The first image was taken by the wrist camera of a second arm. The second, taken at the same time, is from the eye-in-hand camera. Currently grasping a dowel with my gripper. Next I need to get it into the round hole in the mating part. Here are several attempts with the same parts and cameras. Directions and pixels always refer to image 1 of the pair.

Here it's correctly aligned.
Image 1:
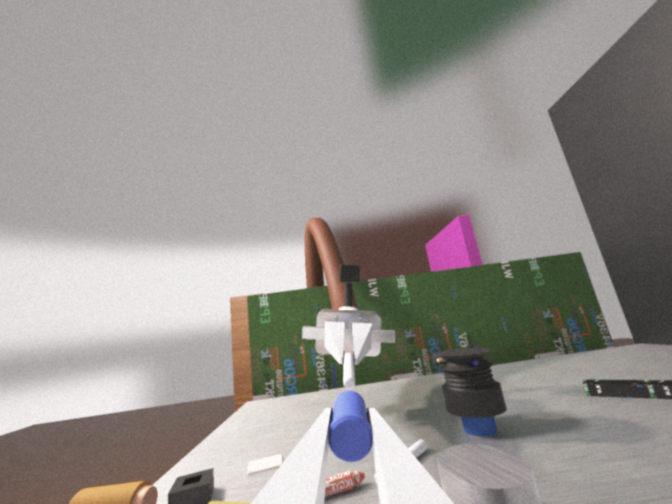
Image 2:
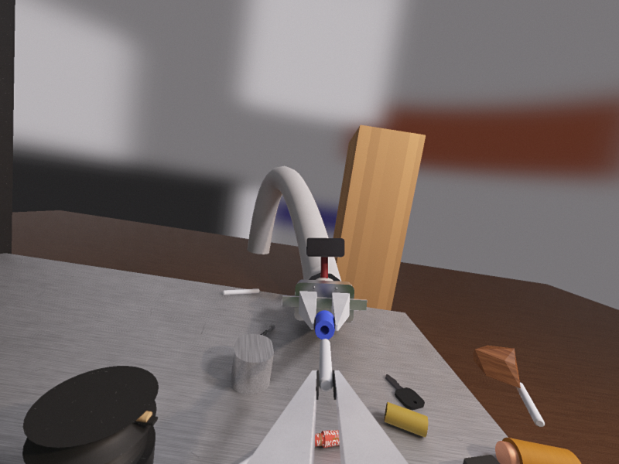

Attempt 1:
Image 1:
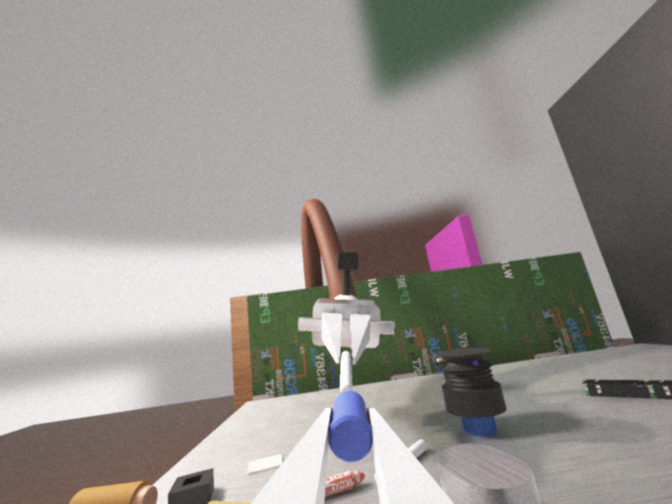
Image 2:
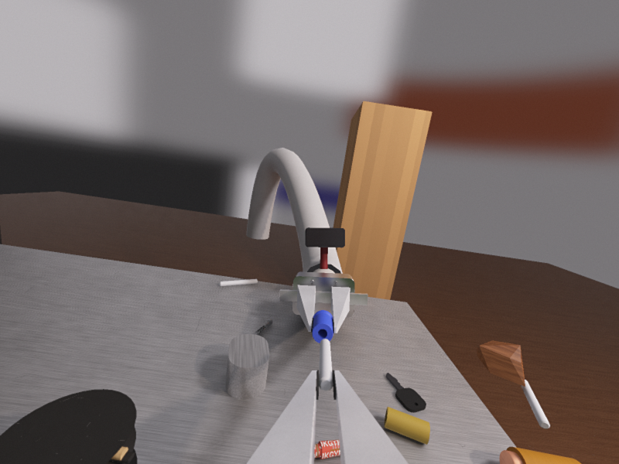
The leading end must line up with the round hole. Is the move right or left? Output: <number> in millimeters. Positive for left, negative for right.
-2.2

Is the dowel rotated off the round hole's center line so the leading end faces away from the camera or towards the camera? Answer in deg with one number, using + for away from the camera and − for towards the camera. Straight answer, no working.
5

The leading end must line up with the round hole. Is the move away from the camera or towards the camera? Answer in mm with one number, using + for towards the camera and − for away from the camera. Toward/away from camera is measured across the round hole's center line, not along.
-0.5

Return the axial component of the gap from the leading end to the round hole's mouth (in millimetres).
22.2

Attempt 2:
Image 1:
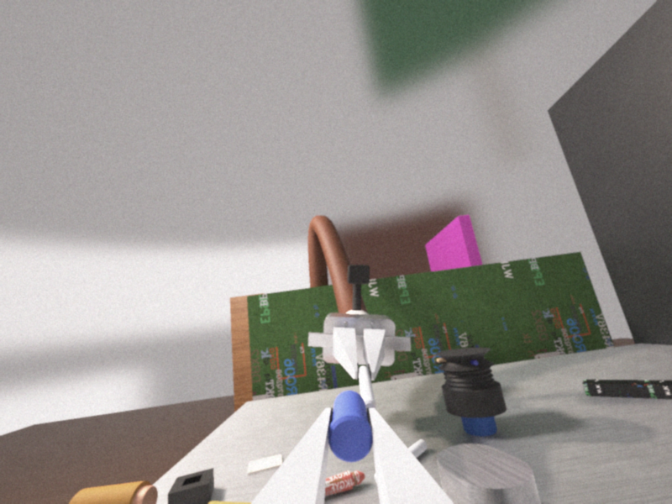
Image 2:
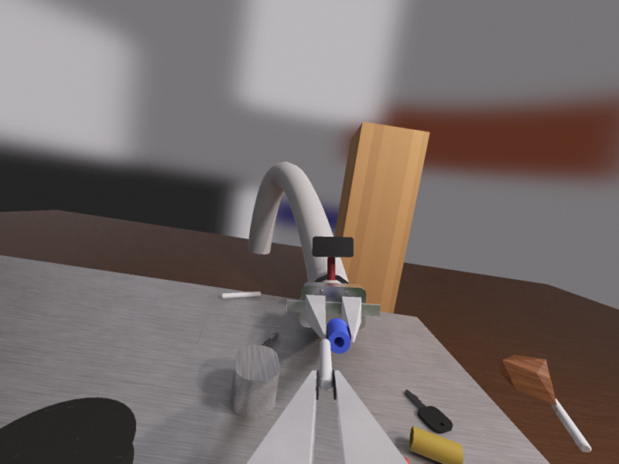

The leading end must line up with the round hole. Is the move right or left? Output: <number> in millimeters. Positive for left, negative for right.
12.4

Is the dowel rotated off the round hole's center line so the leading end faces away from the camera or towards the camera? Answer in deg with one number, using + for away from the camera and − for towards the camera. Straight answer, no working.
0

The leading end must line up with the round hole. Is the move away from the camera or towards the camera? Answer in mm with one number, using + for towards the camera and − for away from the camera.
2.3

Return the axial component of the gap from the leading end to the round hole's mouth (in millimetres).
1.1
